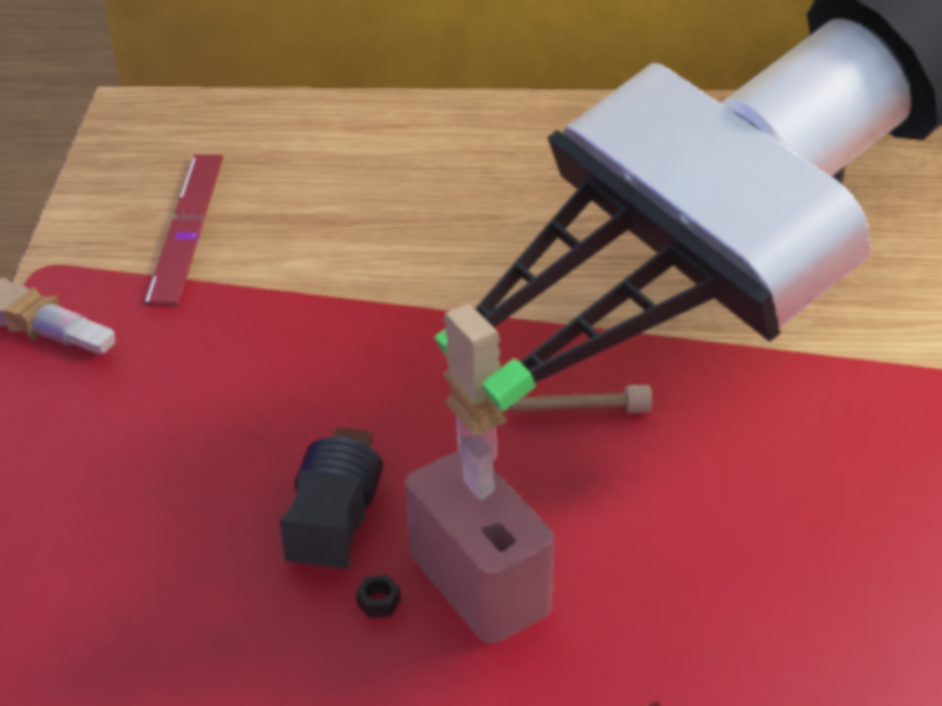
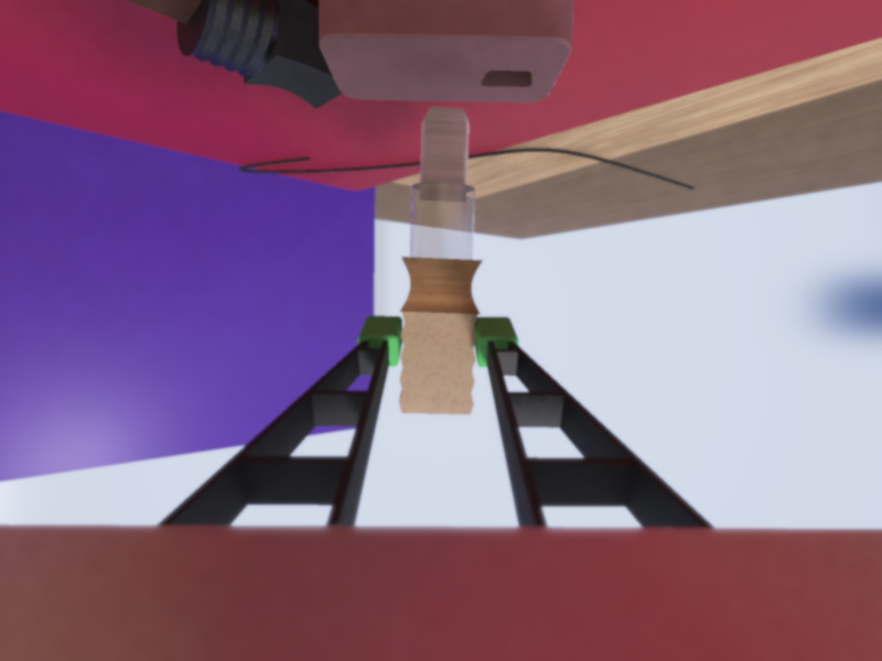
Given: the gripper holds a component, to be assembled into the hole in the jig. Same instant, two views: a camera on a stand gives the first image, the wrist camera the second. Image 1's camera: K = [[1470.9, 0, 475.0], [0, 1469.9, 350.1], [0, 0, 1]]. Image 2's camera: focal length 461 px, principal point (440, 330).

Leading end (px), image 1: (479, 489)
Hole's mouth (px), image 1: (499, 536)
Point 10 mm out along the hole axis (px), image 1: (499, 519)
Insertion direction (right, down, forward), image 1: [0.01, 0.76, 0.65]
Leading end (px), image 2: (446, 112)
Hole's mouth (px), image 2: (507, 78)
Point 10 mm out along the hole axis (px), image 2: (506, 114)
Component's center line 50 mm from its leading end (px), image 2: (439, 288)
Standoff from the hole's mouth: 10.6 mm
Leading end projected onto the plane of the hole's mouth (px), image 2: (447, 73)
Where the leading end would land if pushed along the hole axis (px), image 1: (479, 507)
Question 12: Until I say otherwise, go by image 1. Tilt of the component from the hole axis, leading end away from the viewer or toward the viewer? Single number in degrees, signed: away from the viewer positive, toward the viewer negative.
0
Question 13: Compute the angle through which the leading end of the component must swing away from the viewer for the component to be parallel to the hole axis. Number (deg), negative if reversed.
0
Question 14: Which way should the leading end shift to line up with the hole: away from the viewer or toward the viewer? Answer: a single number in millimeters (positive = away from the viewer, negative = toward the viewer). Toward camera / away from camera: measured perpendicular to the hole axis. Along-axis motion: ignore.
-15.9
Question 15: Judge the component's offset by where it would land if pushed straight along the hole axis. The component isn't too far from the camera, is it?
Yes, it is.
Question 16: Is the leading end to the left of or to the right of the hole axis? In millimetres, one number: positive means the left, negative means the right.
7.8
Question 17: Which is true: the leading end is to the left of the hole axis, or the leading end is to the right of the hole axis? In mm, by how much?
Left, 7.8 mm
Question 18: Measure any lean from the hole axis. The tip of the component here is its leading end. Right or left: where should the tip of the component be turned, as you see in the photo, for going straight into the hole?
left
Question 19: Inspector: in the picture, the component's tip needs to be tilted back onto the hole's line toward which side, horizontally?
Left
